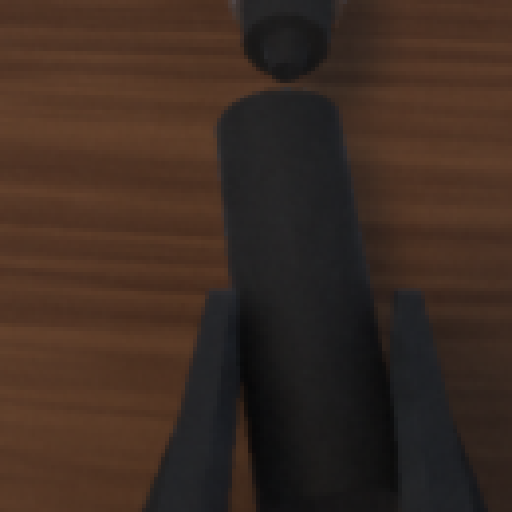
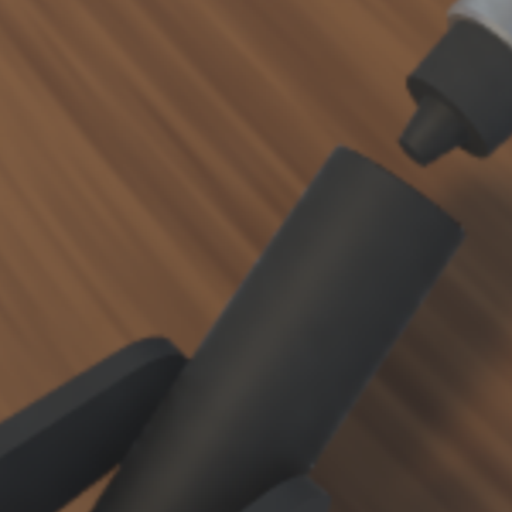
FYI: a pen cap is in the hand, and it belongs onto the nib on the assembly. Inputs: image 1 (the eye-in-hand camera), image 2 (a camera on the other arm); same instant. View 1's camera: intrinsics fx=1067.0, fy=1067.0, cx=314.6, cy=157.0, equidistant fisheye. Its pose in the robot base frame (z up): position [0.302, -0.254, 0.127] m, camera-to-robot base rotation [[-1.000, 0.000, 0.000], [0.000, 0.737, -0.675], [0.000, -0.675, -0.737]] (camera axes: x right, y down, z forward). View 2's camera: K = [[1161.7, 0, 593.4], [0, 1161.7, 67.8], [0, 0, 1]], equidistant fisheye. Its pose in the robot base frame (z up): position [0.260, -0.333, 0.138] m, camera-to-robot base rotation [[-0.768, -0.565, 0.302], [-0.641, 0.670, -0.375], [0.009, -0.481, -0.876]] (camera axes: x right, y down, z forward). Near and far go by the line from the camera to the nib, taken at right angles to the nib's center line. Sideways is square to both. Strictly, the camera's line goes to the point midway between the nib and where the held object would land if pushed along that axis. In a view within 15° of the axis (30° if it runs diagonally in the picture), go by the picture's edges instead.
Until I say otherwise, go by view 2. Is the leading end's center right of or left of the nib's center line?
Right
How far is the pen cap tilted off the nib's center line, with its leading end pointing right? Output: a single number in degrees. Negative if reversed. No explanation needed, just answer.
-10
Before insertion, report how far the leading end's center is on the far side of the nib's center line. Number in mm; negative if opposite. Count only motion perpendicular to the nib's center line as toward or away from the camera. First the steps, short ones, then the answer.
View 2: leading end at [401, 190], nib at [411, 153]
View 1: leading end at [277, 125], nib at [285, 72]
Let g be the gap along the axis, d the offset away from view 2's camera, and s the offset to the right in view 2
s ≈ 2.0 mm
In view 2 it looks 3.6 mm out along the axis: 0.98 g + 0.22 d = 3.6
In view 1 it looks 7.4 mm out along the axis: 0.68 g + 0.69 d + 0.25 s = 7.4
Solving: g = 1.8 mm, d = 8.2 mm
Answer: +8.2
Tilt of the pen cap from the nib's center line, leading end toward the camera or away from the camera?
Toward
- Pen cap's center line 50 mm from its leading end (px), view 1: [327, 469]
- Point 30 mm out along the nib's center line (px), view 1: [280, 249]
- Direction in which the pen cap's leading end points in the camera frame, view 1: [-0.13, -0.81, 0.56]
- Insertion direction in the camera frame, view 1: [0.00, -0.74, 0.68]
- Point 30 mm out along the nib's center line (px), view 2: [209, 359]
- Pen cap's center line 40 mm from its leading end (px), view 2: [202, 487]
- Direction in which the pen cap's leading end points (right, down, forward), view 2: [0.53, -0.80, 0.29]
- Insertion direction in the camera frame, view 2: [0.64, -0.67, 0.37]
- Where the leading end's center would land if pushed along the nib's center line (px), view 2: [413, 178]
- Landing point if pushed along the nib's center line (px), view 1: [278, 116]
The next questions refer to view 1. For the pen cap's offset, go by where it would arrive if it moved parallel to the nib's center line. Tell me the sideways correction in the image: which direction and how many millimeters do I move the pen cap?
Right, 0.8 mm
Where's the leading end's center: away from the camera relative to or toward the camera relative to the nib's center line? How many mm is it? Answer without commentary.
Away, 8.4 mm
